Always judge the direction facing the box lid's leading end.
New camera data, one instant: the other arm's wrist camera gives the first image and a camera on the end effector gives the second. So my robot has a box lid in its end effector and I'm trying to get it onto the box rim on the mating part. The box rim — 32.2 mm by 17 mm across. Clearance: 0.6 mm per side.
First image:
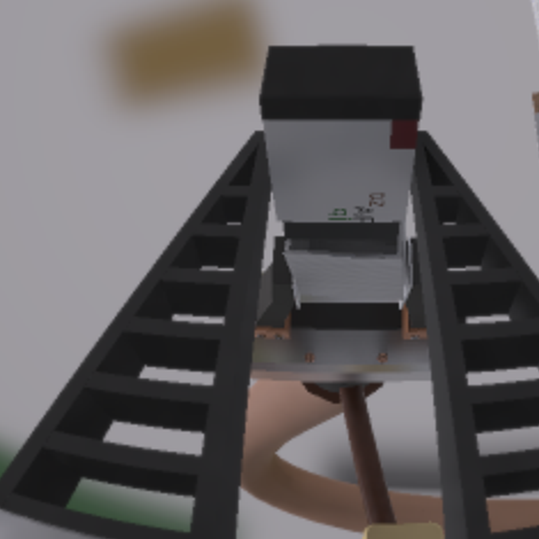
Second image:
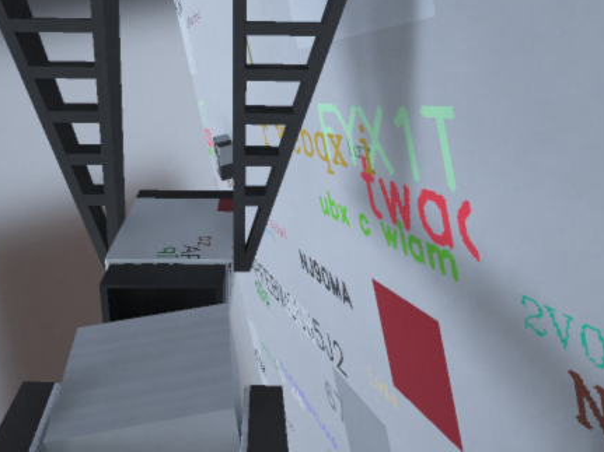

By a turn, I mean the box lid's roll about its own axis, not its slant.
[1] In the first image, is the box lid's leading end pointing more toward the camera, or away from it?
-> Toward

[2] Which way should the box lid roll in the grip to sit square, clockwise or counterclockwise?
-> Counterclockwise
